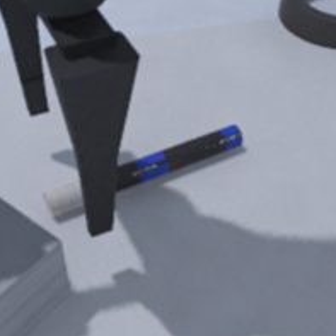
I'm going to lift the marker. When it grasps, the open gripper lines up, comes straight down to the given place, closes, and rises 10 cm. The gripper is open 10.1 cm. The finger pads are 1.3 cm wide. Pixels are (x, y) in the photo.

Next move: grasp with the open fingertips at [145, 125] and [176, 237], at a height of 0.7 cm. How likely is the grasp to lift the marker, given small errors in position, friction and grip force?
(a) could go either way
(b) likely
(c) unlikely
a
